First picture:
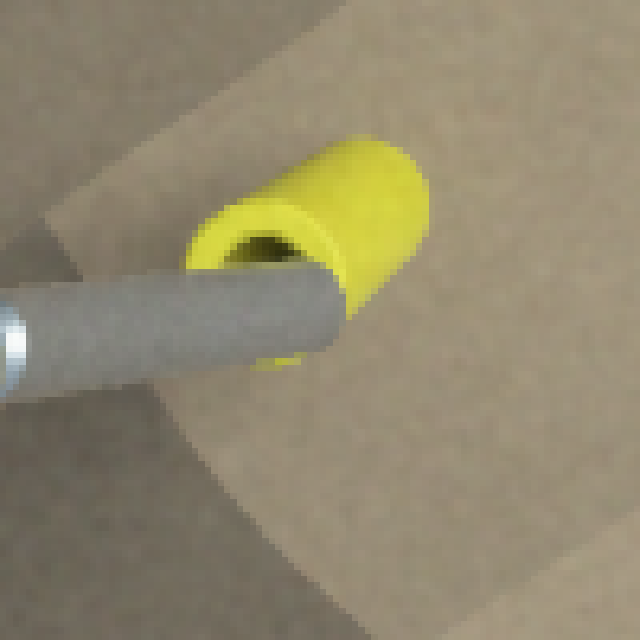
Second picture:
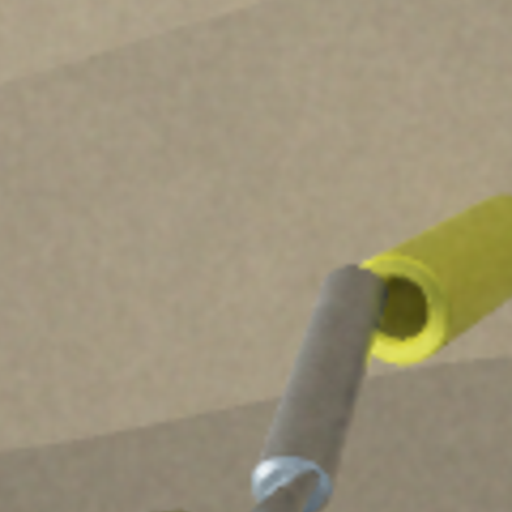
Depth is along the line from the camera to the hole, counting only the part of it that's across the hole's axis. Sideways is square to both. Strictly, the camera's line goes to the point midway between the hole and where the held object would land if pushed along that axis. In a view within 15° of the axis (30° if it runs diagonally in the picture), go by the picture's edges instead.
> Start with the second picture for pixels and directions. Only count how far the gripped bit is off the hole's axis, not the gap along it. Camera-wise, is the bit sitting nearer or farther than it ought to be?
farther

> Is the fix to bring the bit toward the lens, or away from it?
Toward the lens, 1.2 mm.

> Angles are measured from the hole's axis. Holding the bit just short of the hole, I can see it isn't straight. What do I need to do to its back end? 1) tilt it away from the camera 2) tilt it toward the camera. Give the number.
1

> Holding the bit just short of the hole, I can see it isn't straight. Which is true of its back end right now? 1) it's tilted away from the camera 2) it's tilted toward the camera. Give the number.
2

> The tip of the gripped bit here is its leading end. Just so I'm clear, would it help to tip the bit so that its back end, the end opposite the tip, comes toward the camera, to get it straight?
No

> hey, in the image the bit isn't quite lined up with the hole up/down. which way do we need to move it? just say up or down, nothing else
down

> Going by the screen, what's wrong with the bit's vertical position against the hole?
It's high

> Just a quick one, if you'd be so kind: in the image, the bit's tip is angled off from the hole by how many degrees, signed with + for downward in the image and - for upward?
-20.1°

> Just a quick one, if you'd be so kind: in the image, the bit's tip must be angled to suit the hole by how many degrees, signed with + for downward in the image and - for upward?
+20.1°

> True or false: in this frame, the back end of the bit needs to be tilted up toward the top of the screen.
True
